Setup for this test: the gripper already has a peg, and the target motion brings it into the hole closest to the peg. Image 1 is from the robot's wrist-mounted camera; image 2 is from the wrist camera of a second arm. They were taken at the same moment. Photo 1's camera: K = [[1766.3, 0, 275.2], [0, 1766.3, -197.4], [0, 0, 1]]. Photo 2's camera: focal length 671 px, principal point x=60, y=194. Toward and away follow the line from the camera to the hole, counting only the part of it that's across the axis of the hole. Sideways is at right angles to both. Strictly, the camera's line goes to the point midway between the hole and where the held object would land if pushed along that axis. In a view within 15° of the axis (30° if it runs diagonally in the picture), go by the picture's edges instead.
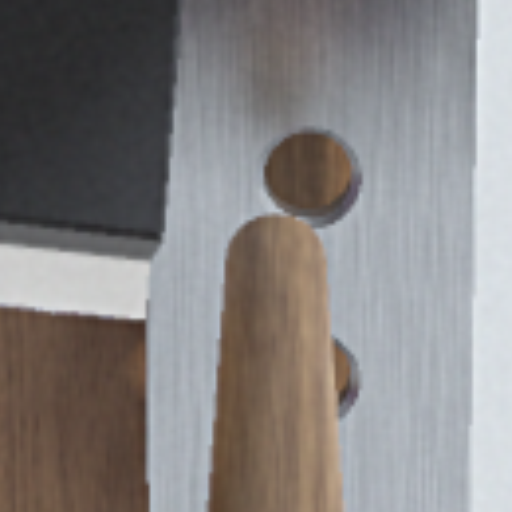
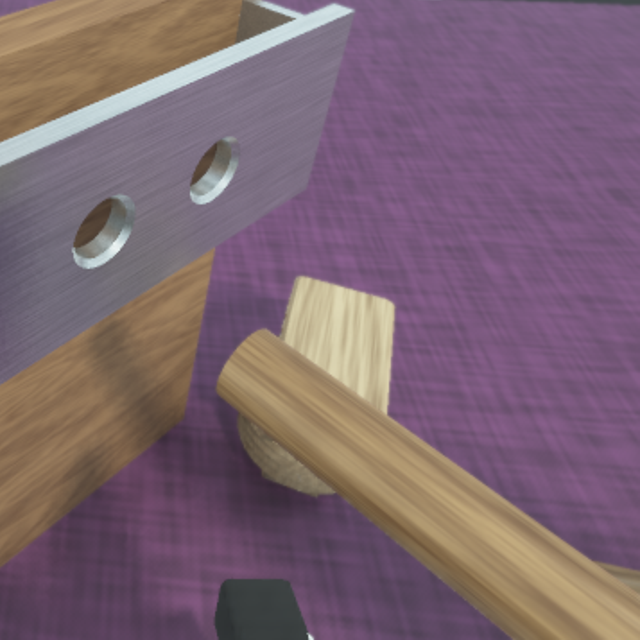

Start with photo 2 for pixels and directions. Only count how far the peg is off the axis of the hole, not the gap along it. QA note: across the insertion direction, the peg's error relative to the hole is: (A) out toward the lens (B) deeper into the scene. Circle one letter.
B

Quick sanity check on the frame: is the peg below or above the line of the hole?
Below

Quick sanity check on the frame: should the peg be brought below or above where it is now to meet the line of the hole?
Above

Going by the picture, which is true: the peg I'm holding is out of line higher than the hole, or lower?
lower
